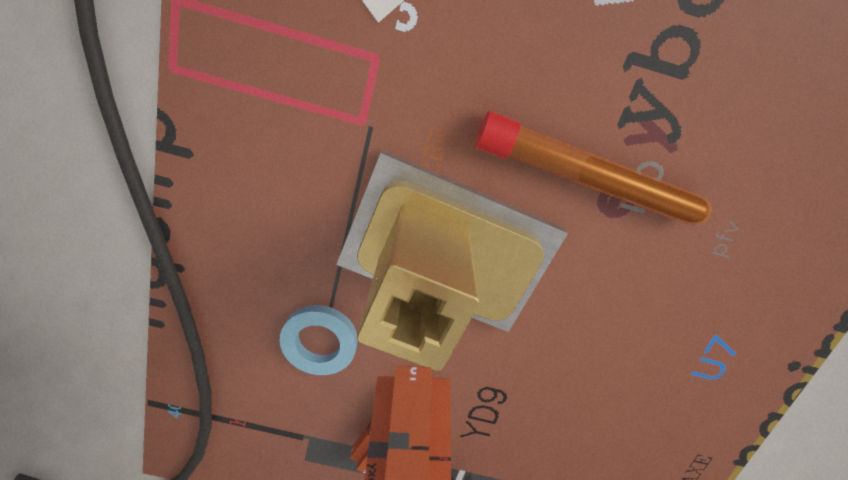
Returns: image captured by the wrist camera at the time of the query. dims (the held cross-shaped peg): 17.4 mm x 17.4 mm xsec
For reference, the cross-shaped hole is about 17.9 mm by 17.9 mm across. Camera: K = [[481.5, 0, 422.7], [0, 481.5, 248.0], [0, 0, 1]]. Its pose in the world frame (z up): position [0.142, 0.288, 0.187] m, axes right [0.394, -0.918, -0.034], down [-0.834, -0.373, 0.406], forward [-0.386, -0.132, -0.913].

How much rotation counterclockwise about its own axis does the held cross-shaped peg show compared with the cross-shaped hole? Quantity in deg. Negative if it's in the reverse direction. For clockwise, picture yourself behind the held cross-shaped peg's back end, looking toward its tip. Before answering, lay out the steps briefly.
Across its tip, its midline runs from [380, 384] to [447, 386]
Matched to the cross-shaped hole, that would run from [382, 377] to [444, 393]
So it's rolled about 22° counterclockwise
Final answer: +22
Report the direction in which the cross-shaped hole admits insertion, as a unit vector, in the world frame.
[0.00, 0.00, -1.00]
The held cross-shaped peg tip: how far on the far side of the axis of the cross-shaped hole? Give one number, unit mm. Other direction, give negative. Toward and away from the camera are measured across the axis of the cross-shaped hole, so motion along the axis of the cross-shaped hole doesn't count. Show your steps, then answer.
Tip at [414, 385], cross-shaped hole at [416, 321]
Gap along the axis ≈ 25.7 mm
Pushed straight in, it lands at [418, 326]
Its miss has a component of 4.9 px away from the camera
Scale that way ≈ 2.91 px/mm
Offset = 4.9 / 2.91 = 1.7 mm
Final answer: +1.7
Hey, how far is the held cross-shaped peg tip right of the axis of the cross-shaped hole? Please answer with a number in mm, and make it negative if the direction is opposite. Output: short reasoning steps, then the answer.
Tip at [414, 385], cross-shaped hole at [416, 321]
Gap along the axis ≈ 25.7 mm
Pushed straight in, it lands at [418, 326]
Its miss has a component of 2.6 px right
Scale that way ≈ 3.43 px/mm
Offset = 2.6 / 3.43 = 0.8 mm
Final answer: +0.8
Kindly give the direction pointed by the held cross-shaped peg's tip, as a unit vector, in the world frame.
[0.30, 0.12, -0.95]
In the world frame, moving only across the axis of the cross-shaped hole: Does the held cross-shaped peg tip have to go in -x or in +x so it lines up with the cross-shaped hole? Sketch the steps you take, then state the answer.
Move right ≈ -0.7 mm, along [0.33, -0.95, 0.00]
Move away from the camera ≈ -1.7 mm, along [-0.95, -0.33, 0.00]
x: -0.7 × 0.33 + -1.7 × -0.95 = 1.4 mm
Final answer: +x
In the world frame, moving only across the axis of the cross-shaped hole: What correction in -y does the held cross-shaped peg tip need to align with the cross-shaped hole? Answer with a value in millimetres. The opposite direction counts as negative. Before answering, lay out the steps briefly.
Move right ≈ -0.7 mm, along [0.33, -0.95, 0.00]
Move away from the camera ≈ -1.7 mm, along [-0.95, -0.33, 0.00]
y: -0.7 × -0.95 + -1.7 × -0.33 = 1.2 mm
Final answer: -1.2
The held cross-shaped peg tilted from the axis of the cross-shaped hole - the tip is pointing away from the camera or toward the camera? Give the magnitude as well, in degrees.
Toward, 19°
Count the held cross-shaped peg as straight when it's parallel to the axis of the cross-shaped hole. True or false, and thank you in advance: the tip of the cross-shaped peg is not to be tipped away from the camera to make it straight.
False
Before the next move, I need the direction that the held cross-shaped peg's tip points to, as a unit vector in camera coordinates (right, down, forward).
[0.04, -0.68, 0.73]
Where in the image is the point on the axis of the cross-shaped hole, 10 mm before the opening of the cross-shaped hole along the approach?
[414, 341]
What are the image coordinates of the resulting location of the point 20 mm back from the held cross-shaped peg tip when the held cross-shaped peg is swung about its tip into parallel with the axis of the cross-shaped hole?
[409, 450]
